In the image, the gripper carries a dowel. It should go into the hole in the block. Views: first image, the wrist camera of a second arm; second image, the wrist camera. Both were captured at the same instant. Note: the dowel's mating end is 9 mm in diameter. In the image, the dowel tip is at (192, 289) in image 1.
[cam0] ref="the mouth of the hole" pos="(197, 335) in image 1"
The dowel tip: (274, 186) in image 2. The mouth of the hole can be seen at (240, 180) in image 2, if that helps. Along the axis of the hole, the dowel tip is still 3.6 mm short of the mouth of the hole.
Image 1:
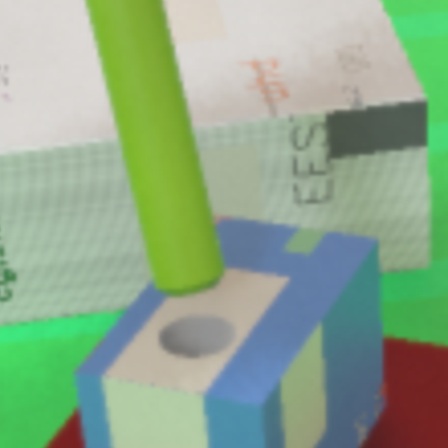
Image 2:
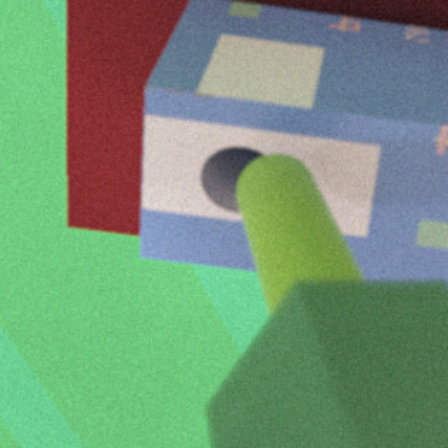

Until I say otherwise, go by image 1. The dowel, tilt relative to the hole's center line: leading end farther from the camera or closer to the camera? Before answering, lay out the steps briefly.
If it were straight, the dowel would be seen about 59° from end-on
It's seen about 79° from end-on
Its rear end leans 79 - 59 = 20° farther from the camera, so its leading end points closer to the camera
So: closer
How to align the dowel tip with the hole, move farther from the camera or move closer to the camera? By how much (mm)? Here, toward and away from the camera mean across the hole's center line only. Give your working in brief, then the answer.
Image 1: leading end at (192, 289), hole at (197, 335)
Image 2: leading end at (274, 186), hole at (240, 180)
Let g be the gap along the axis, d the offset away from image 1's camera, and s the offset to the right in image 1
s ≈ 0.0 mm
In image 1 it looks 5.7 mm out along the axis: 0.85 g + 0.53 d = 5.7
In image 2 it looks -0.3 mm out along the axis: 0.57 g - 0.5 d + 0.66 s = -0.3
Solving: g = 3.7 mm, d = 4.8 mm
So: 4.8 mm closer
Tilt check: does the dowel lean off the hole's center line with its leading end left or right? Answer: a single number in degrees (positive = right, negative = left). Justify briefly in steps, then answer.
Leading end at (192, 289)
30 mm back along its center line: (133, 40)
If it were straight, that would be at (167, 58)
The difference has a component of 32.3 px left
At about 8.69 px/mm, that's 32.3 / 8.69 = 3.7 mm
Its rear end leans asin(3.7 / 30) = 7° that way, so its leading end points right
So: 7
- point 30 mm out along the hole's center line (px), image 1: (172, 107)
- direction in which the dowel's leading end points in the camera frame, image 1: [0.21, 0.90, 0.38]
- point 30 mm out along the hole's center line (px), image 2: (188, 355)
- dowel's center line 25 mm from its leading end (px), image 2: (309, 275)
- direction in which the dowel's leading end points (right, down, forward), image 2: [-0.27, -0.23, 0.94]
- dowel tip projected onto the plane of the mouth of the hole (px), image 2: (278, 169)
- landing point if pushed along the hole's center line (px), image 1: (195, 314)
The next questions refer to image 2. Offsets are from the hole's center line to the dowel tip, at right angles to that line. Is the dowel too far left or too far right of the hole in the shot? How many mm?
Right, 4.0 mm
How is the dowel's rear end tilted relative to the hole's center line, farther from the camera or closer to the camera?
closer
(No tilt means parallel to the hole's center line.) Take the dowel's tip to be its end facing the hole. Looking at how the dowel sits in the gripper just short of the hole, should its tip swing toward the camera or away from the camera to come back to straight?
Its tip should swing 17° toward the camera.
